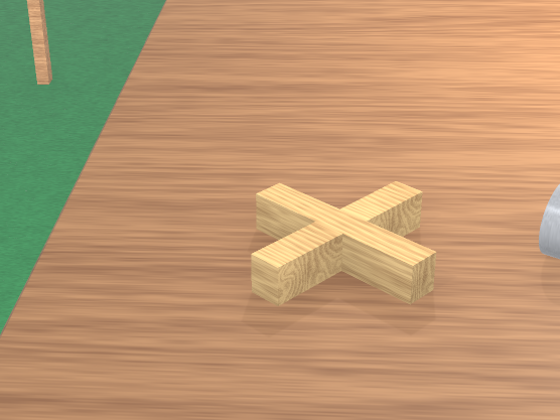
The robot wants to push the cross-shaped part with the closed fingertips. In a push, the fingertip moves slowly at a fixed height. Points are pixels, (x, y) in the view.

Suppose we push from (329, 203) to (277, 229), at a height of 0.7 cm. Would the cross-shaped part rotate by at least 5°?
Yes.
